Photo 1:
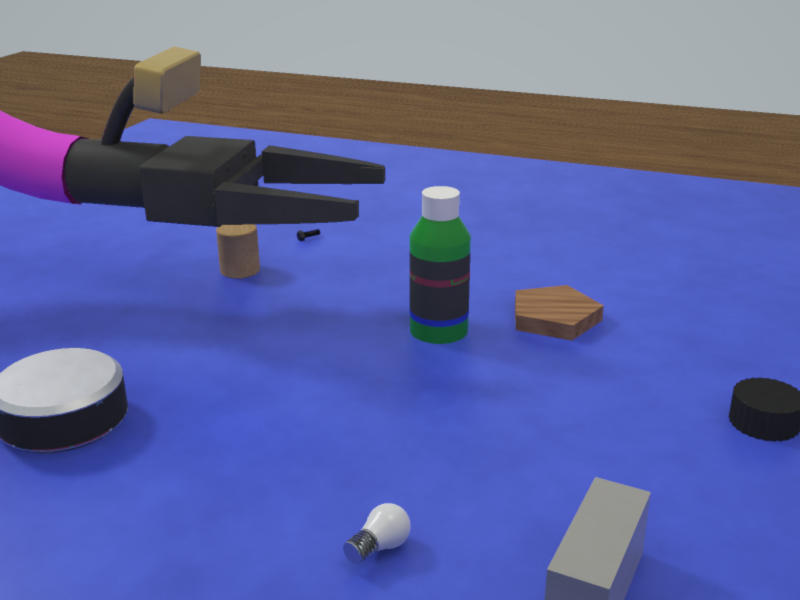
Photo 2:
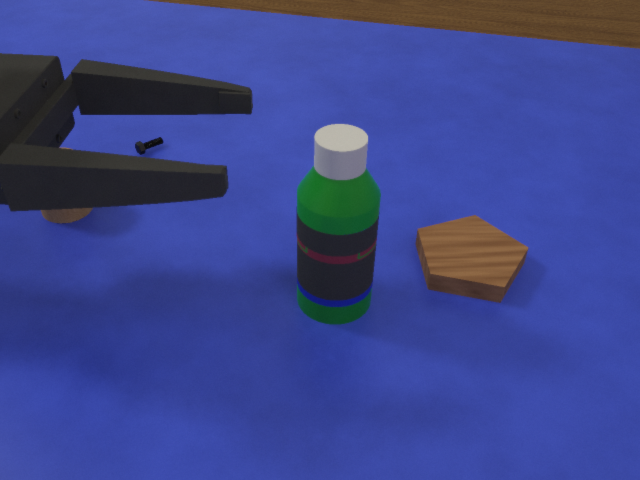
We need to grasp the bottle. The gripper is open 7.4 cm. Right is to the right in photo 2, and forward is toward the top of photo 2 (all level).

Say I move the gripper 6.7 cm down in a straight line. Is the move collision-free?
Yes
